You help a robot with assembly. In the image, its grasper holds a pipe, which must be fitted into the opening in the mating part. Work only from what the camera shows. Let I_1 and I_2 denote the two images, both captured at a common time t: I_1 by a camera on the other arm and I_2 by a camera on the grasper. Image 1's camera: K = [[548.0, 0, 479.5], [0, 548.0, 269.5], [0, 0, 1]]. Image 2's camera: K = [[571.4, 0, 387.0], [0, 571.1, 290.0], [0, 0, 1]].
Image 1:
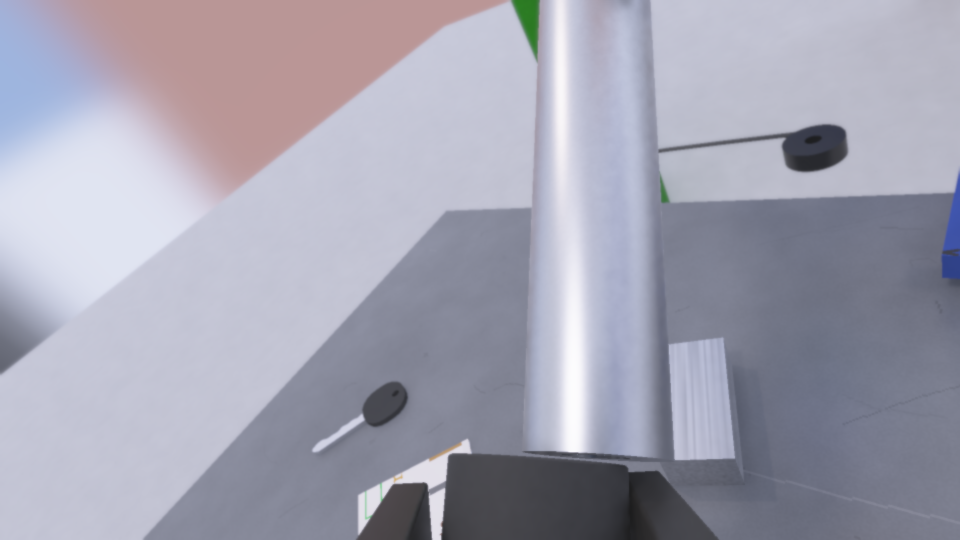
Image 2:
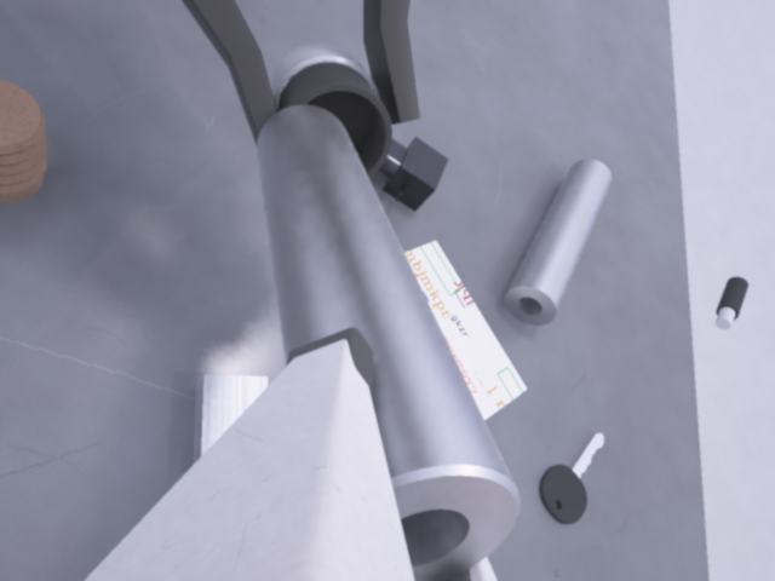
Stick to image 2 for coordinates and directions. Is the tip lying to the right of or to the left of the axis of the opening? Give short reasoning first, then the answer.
Tip at (304, 151), opening at (339, 139)
Gap along the axis ≈ 1.3 mm
Pushed straight in, it lands at (303, 149)
Its miss has a component of 37.0 px to the left
Scale that way ≈ 3.51 px/mm
Offset = 37.0 / 3.51 = 10.5 mm
Answer: Left
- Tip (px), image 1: (596, 456)
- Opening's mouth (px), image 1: (536, 459)
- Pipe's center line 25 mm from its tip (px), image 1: (595, 320)
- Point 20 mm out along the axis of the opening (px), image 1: (540, 348)
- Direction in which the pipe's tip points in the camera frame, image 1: [-0.07, 0.94, -0.35]
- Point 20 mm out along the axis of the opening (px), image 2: (352, 168)
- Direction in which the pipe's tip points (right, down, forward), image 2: [-0.23, -0.59, 0.78]
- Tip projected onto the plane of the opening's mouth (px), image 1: (596, 464)
